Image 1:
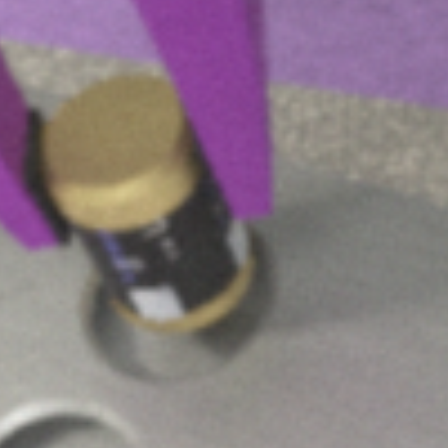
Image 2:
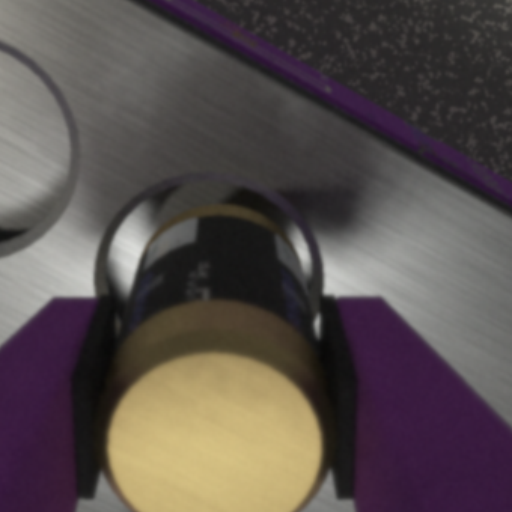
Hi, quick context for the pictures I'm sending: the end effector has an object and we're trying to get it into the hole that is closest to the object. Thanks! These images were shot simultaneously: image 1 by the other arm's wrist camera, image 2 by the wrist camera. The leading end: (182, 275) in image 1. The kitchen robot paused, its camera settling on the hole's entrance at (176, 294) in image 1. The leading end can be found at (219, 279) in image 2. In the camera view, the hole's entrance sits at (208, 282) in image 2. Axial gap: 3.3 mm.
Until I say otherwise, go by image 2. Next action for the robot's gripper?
It's lined up and straight, so guide it straight in.
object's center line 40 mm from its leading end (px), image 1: (125, 158)
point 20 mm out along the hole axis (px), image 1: (149, 240)
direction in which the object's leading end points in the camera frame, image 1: [0.42, 0.49, 0.76]
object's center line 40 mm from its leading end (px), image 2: (215, 409)
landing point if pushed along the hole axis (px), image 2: (220, 272)
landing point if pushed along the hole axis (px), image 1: (186, 284)
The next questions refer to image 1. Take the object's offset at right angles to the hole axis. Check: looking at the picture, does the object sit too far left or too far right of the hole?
Too far right
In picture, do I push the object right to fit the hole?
No
